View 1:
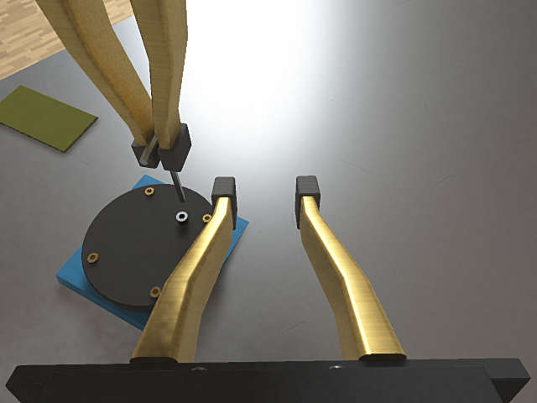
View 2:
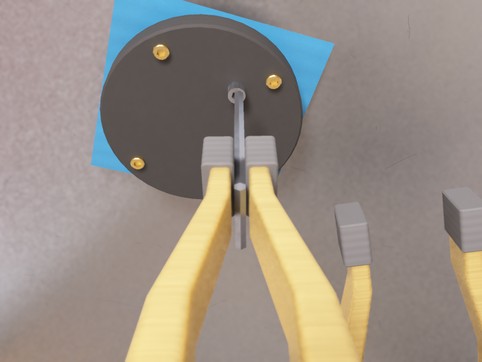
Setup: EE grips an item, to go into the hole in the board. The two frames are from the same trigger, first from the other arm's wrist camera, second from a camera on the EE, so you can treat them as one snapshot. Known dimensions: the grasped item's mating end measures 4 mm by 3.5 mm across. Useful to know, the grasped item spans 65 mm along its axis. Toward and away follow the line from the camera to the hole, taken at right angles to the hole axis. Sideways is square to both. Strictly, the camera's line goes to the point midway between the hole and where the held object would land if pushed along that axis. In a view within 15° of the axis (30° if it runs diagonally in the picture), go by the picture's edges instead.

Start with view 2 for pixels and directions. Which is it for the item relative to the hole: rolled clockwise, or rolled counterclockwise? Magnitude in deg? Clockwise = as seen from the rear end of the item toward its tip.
Hard to tell from this view: somewhere between 7° counterclockwise and 35° counterclockwise. A closer look or another angle would help.

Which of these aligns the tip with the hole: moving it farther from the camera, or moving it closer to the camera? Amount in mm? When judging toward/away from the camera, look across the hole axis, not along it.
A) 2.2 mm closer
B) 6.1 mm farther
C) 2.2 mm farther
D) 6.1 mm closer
B
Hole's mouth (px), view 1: (181, 216)
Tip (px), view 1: (182, 200)
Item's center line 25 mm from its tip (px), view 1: (175, 176)
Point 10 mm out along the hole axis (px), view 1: (179, 208)
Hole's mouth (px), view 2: (236, 95)
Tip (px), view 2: (238, 94)
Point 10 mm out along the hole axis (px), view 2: (236, 107)
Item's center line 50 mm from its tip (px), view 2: (239, 166)
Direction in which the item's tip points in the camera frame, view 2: [-0.01, -0.60, 0.80]
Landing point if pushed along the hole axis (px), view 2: (238, 82)
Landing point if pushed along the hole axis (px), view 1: (185, 209)
